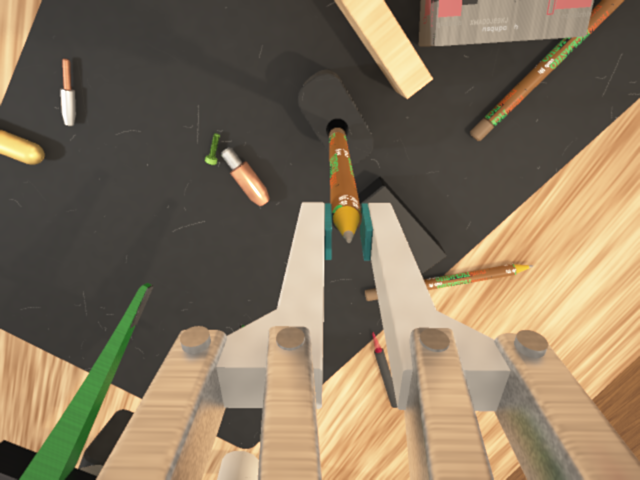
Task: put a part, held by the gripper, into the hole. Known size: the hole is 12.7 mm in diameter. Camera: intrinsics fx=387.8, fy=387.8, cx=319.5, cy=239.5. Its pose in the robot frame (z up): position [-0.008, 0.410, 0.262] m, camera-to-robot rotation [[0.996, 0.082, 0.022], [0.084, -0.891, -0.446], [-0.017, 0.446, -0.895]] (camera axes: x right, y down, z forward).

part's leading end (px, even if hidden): x=337, y=135
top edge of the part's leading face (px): x=337, y=129
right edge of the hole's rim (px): x=348, y=130
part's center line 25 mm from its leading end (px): x=338, y=146
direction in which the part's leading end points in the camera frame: [0.02, -0.45, 0.89]
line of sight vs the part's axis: 12°
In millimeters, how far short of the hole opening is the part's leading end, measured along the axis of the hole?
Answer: Can't tell exactly from nearly end-on: roughly 0 to 15 mm. A look from the side would settle it.
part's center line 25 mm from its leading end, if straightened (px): x=338, y=146
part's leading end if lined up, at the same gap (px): x=337, y=132
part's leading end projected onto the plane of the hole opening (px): x=337, y=133
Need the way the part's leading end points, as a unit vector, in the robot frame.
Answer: [0.00, 0.00, -1.00]
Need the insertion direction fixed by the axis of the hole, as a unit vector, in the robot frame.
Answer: [0.00, 0.00, -1.00]
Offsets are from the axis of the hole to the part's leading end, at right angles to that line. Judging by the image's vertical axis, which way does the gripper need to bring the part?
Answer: Up
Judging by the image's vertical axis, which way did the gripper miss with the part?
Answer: Down
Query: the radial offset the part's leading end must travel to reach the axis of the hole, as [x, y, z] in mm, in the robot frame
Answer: [0.0, 2.0, 0.0]
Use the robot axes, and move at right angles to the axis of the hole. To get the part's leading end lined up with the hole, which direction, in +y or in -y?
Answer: +y
